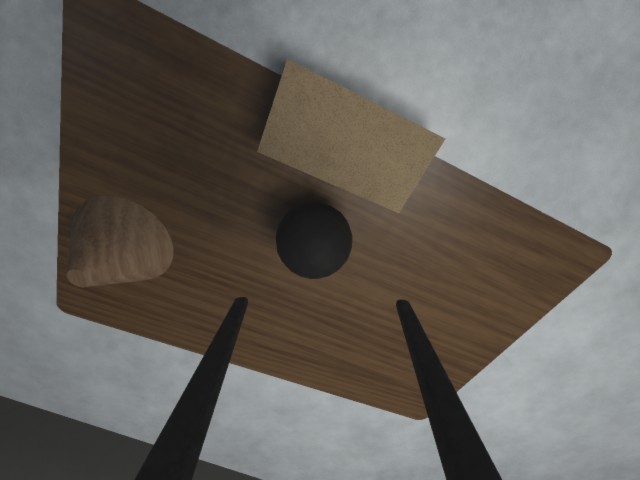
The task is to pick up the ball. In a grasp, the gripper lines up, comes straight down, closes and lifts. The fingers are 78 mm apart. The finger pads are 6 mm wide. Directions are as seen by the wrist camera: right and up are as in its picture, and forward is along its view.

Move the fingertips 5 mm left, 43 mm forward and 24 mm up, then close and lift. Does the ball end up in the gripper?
No
